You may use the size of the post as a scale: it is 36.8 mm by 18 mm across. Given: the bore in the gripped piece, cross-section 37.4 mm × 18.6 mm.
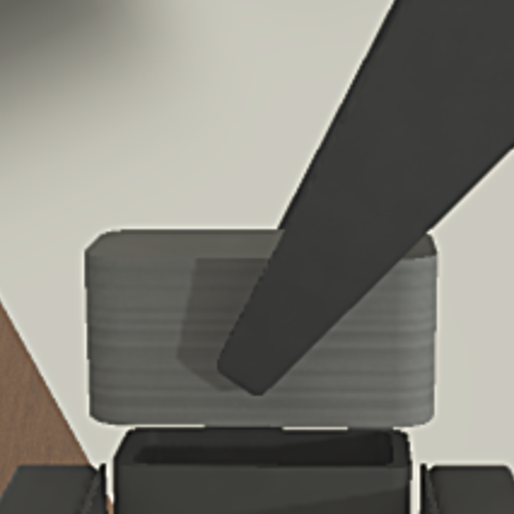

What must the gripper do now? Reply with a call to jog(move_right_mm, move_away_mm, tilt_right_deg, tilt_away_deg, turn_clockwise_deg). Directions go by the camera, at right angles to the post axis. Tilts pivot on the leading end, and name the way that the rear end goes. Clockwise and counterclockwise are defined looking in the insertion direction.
jog(0.0, 0.0, 0, 0, 0)
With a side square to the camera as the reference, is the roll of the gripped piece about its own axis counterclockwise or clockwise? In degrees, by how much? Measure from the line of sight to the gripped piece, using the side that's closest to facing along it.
Clockwise, 3 deg
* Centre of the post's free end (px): [264, 446]
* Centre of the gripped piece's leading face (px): [264, 402]
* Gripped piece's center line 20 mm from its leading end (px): [263, 244]
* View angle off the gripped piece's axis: 75 deg
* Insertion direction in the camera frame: [0.00, 0.97, 0.25]
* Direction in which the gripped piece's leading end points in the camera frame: [0.00, 0.97, 0.25]
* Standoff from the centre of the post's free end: 5.7 mm
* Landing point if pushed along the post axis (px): [264, 446]
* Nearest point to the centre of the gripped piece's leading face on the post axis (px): [264, 402]
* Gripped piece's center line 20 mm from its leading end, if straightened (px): [263, 244]
